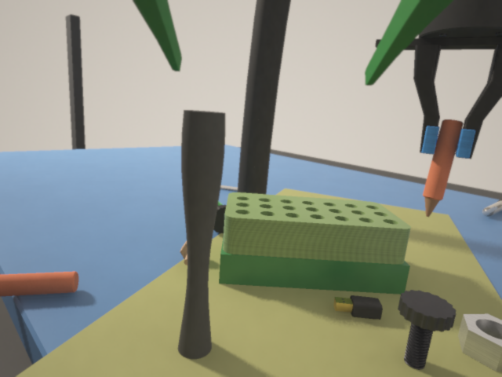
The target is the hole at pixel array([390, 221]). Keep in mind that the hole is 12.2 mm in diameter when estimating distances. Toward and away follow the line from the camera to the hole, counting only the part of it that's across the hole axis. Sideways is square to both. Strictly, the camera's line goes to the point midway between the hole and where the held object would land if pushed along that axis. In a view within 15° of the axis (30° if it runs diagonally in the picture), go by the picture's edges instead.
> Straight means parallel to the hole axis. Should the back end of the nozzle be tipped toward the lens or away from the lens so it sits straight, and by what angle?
Toward the lens, 8°
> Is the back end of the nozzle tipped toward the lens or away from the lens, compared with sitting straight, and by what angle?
Away from the lens, 8°
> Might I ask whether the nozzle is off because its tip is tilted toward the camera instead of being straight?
Yes
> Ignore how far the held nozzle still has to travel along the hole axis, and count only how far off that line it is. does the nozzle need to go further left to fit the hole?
yes
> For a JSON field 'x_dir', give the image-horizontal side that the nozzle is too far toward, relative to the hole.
right
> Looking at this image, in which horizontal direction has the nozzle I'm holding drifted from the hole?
To the right.
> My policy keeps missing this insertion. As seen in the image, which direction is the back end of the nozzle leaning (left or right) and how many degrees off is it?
Right, 3 degrees
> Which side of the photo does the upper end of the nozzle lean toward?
The right.
